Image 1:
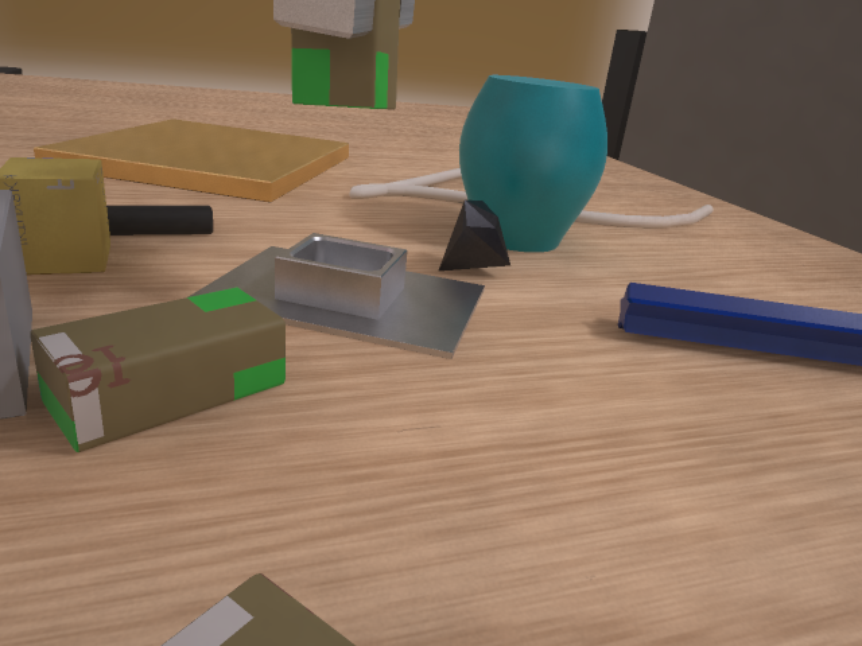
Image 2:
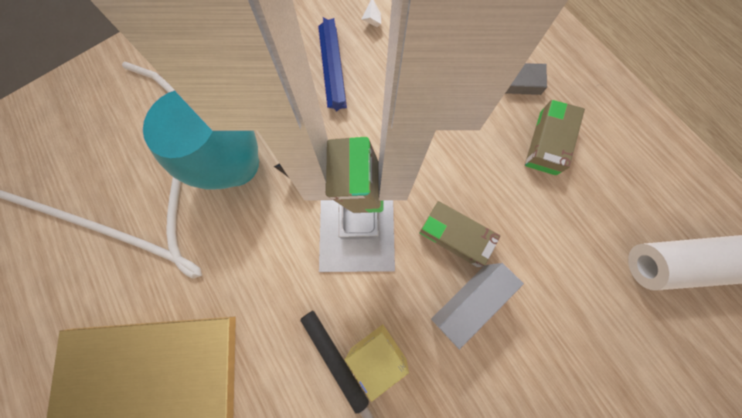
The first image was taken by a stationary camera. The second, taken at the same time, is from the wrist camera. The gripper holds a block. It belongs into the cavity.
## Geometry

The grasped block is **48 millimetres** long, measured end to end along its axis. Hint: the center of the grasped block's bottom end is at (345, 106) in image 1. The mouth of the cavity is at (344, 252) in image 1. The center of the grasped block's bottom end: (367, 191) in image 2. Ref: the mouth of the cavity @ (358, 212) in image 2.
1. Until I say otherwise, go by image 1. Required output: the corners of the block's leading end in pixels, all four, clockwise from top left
(289, 103), (317, 104), (397, 109), (377, 109)
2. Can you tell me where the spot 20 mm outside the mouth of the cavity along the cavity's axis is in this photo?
(347, 191)
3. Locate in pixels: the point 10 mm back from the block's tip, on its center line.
(345, 68)
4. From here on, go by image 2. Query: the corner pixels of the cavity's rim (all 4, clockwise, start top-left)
(343, 194), (373, 193), (373, 231), (342, 232)
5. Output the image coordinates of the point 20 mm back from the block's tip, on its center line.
(360, 182)
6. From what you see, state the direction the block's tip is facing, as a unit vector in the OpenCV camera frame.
[0.17, 0.15, 0.97]
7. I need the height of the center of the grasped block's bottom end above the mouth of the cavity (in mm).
46.1
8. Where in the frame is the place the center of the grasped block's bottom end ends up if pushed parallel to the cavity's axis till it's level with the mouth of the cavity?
(372, 209)
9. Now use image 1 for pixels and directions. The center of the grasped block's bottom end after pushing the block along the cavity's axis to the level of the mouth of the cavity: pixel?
(338, 263)
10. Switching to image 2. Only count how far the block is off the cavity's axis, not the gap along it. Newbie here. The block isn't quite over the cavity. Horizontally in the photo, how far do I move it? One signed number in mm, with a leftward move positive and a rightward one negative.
+10.1 mm
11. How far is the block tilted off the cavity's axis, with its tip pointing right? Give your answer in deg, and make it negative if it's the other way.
5
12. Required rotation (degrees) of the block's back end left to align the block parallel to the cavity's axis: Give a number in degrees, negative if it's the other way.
-5
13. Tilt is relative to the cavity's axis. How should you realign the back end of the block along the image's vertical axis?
Tilt it up
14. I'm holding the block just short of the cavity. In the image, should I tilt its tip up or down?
Down
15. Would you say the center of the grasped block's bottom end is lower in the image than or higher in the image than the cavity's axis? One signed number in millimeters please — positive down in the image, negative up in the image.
-2.0
